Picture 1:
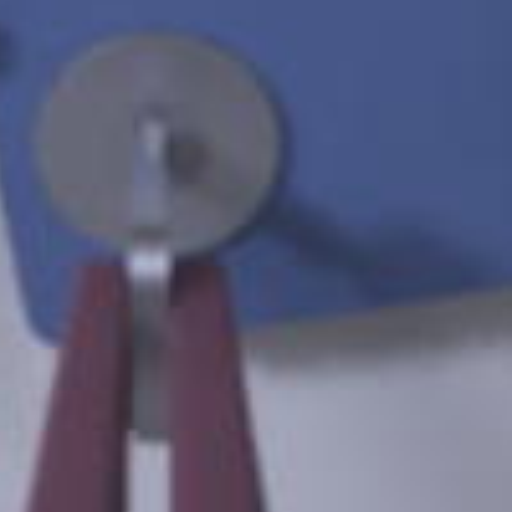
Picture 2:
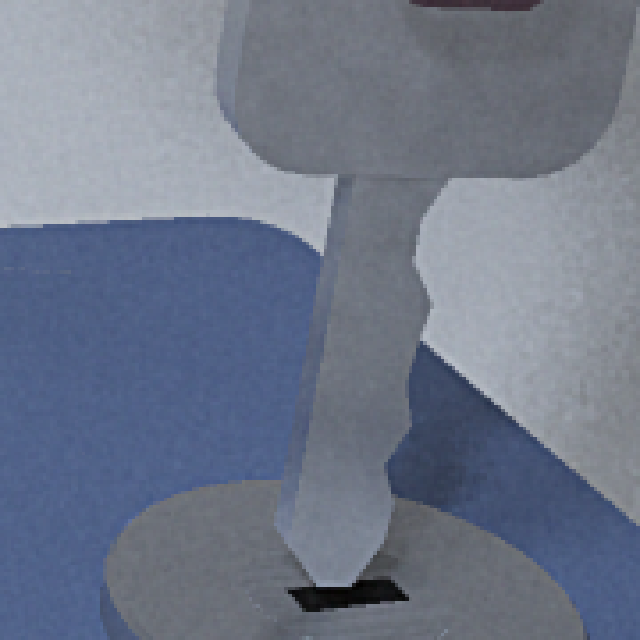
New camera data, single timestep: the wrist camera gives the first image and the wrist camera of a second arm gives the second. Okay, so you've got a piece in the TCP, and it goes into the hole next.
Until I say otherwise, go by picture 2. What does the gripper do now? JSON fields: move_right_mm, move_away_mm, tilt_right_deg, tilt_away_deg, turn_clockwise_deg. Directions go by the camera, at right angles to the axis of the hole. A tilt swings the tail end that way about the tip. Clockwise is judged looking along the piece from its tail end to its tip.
{"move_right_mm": 1.5, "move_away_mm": 1.0, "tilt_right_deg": 0, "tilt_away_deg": 0, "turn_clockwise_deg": -8}
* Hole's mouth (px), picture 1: (156, 150)
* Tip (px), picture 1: (154, 141)
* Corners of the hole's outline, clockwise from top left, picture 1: (140, 123), (163, 120), (172, 176), (150, 179)
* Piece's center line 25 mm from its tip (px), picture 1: (152, 232)
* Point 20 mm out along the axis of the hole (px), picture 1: (155, 220)
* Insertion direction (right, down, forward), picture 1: [-0.01, -0.25, 0.97]
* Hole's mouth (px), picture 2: (347, 595)
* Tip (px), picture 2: (327, 576)
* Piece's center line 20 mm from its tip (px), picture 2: (382, 283)
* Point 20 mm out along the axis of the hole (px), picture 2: (403, 304)
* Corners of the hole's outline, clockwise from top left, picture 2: (284, 589), (388, 577), (411, 600), (305, 613)
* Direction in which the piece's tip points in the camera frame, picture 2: [-0.13, 0.93, 0.34]
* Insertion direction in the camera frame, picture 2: [-0.13, 0.93, 0.34]
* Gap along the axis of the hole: 0.15 cm
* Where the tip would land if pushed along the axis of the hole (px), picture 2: (323, 598)
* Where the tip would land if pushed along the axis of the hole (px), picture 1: (154, 136)
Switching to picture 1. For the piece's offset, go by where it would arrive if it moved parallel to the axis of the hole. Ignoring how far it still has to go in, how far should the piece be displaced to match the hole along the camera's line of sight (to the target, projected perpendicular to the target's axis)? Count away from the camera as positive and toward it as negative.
+1.8 mm
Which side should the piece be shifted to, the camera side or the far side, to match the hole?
The far side, 1.8 mm.
